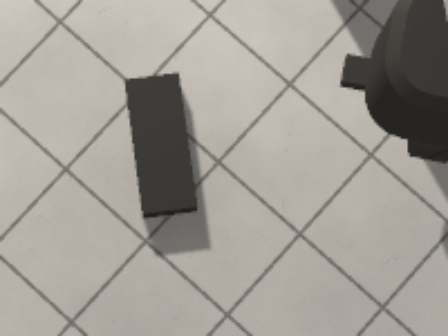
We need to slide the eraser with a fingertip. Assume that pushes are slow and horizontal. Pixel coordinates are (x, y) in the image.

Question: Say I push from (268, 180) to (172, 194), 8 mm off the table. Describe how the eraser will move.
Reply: It slides, and turns clockwise by about 25° (seen from above).
